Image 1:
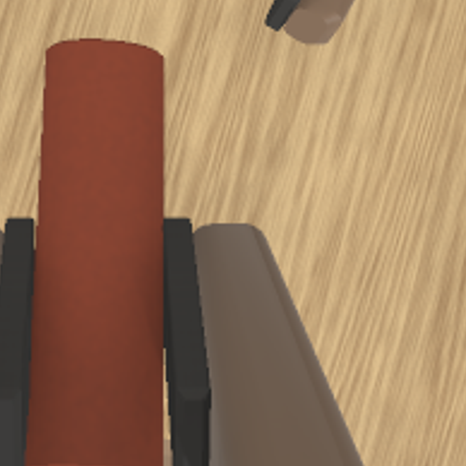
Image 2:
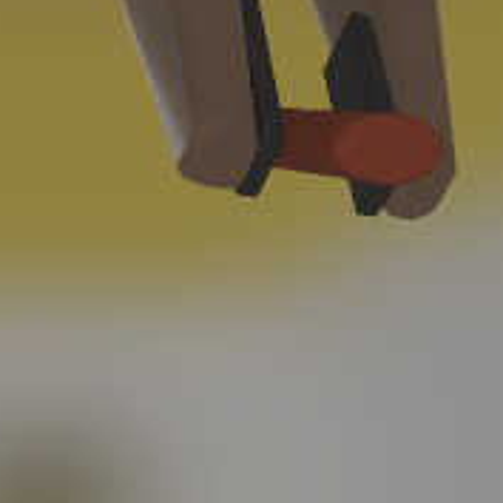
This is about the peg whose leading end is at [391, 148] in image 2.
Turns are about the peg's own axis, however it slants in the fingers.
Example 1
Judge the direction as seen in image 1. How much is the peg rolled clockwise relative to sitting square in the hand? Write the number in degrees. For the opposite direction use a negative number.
9

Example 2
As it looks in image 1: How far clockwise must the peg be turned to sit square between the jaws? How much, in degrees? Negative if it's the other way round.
-9

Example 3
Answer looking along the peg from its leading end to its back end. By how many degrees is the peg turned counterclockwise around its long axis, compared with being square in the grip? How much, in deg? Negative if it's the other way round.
9
